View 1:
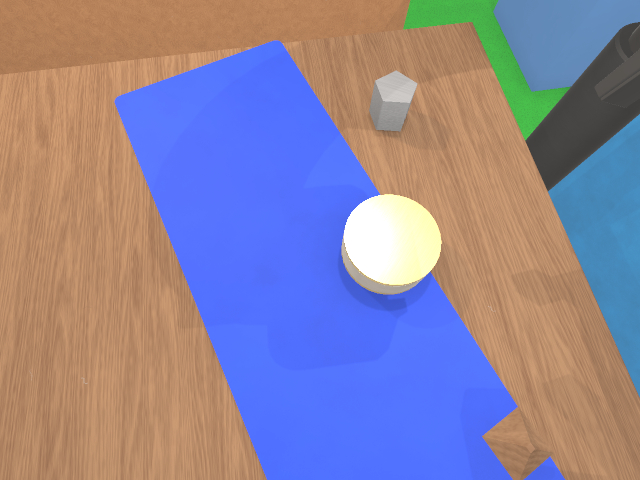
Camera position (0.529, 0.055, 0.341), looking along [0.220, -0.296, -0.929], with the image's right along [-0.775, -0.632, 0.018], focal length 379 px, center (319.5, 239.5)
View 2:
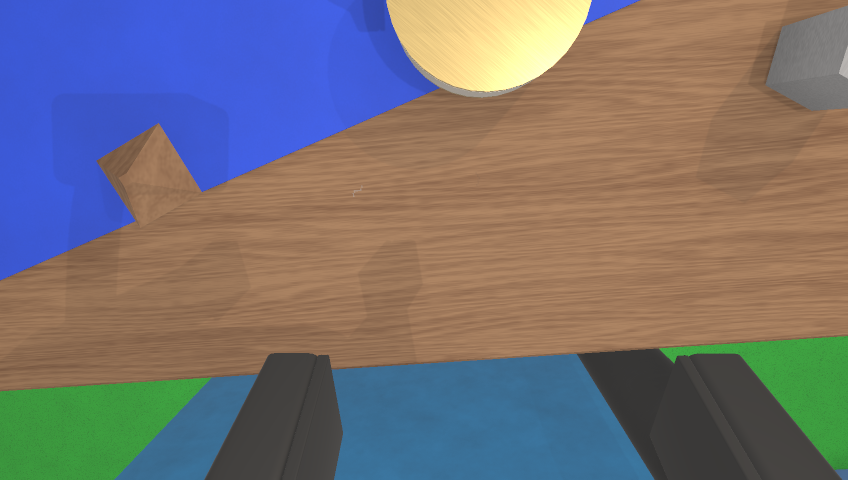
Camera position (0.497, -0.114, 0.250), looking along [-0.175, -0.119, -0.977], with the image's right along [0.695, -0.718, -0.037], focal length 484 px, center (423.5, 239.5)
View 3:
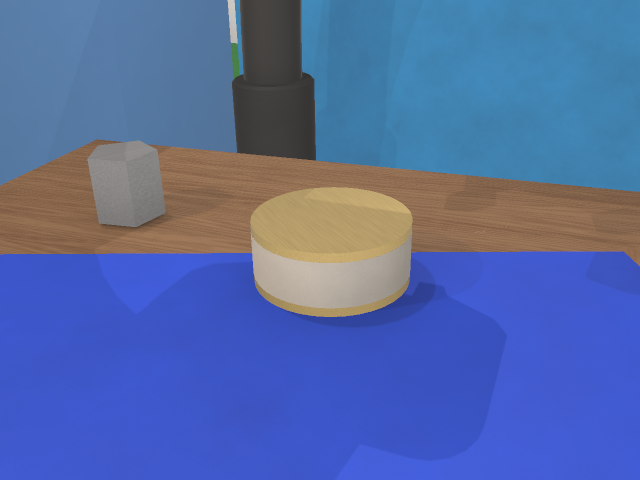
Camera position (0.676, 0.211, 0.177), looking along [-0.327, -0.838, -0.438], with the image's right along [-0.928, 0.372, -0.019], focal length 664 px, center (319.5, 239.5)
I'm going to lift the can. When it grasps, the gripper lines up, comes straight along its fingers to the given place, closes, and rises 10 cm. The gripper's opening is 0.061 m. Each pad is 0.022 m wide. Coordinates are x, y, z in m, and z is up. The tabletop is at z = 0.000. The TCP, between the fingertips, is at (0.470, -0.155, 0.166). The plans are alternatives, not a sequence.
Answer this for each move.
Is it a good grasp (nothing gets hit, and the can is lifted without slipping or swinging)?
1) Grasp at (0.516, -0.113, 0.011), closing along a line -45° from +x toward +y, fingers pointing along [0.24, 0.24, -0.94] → No.
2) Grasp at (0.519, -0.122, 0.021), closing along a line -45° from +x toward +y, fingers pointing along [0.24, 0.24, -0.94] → No.
